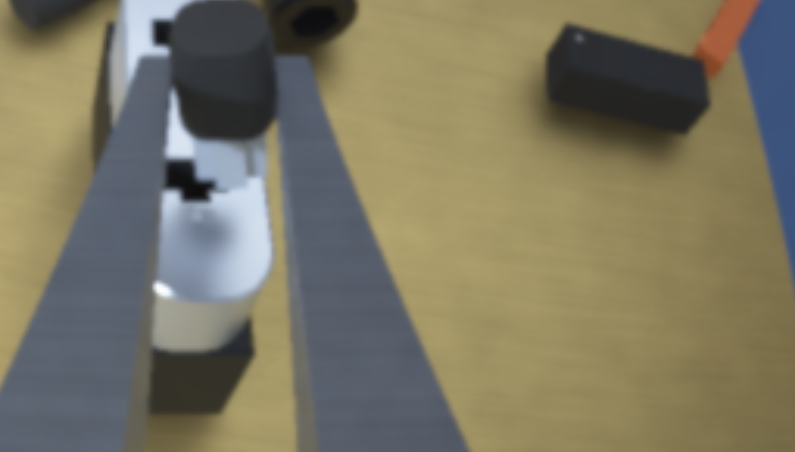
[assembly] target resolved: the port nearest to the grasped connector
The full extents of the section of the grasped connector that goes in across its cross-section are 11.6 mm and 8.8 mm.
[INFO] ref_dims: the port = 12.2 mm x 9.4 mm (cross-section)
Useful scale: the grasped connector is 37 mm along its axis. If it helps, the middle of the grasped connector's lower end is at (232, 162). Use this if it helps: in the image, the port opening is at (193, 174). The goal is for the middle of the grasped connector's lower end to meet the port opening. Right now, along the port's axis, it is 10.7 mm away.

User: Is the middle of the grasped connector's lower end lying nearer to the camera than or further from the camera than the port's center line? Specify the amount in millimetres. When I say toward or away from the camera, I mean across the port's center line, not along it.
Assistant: nearer, 2 mm
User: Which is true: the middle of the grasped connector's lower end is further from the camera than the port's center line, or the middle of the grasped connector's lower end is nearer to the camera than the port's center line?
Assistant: nearer
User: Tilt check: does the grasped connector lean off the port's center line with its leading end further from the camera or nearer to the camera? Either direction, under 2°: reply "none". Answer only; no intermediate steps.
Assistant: further
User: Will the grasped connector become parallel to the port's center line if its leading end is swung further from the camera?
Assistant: no
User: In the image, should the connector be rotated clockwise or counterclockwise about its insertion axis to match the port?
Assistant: counterclockwise
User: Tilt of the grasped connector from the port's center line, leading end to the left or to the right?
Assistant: right
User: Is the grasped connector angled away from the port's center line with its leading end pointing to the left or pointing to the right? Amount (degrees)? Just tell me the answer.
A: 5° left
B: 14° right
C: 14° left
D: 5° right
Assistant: B
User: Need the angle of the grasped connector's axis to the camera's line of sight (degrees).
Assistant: 32°
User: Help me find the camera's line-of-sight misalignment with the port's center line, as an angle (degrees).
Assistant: 33°
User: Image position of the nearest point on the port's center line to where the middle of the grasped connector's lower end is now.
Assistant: (204, 141)
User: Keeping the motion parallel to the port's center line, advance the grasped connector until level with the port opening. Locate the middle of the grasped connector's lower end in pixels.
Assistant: (220, 194)
